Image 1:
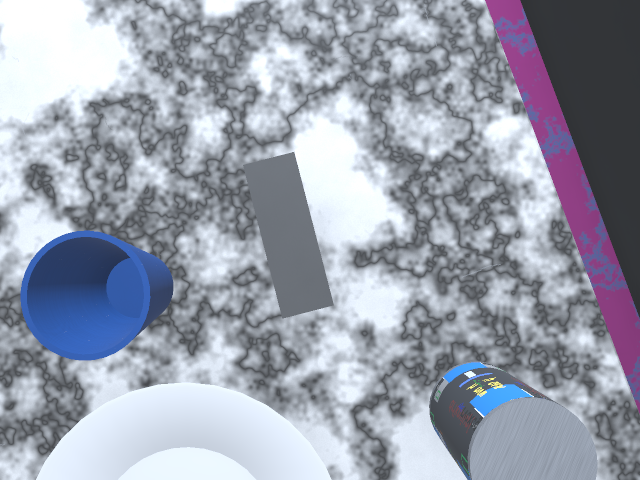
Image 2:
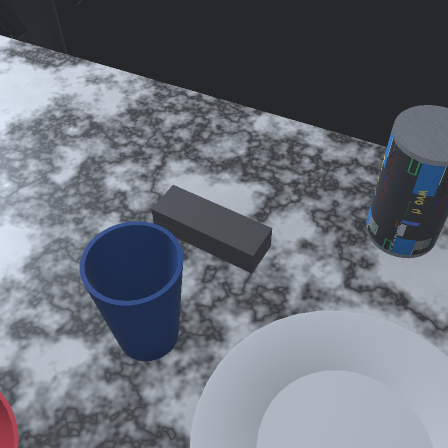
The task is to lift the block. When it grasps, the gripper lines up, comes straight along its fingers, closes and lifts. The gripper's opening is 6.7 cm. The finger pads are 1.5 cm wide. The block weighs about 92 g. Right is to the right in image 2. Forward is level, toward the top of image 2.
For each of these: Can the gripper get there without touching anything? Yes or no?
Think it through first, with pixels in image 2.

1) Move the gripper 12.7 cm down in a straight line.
Path of the gripper's tip: (51, 18) to (78, 117)
Height above the table: 11.4 cm to -1.3 cm
After 10.9 cm, a finger hits the table at (50, 122).
Answer: No
